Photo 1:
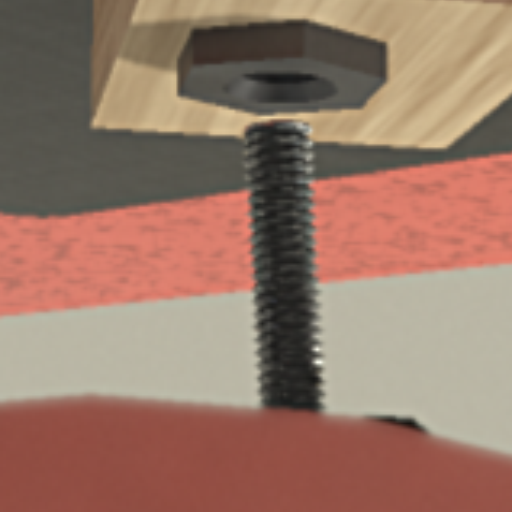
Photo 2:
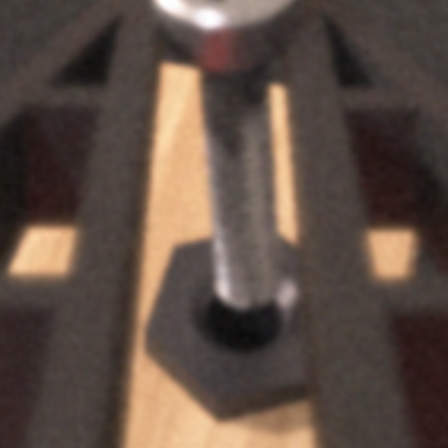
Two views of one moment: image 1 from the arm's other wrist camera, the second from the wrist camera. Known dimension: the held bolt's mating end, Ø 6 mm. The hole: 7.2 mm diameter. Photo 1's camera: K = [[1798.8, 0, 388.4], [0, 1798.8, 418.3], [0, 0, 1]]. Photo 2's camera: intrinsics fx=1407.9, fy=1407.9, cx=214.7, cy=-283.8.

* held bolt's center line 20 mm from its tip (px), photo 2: [237, 125]
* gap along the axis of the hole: 3.3 mm
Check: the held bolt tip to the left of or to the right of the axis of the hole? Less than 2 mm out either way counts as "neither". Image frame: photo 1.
neither
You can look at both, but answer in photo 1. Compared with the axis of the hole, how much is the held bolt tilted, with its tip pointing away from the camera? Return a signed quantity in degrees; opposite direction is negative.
0
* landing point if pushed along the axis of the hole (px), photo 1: [277, 89]
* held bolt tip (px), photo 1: [277, 127]
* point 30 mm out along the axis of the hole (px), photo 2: [250, 68]
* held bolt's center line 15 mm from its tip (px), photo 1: [286, 302]
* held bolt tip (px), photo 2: [248, 281]
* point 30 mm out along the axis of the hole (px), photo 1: [278, 442]
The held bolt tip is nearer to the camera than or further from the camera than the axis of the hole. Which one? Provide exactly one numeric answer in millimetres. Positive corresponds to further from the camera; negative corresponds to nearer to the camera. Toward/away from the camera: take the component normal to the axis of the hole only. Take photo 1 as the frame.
0.3
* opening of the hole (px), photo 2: [245, 306]
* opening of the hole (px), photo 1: [280, 88]
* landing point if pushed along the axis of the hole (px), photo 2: [248, 304]
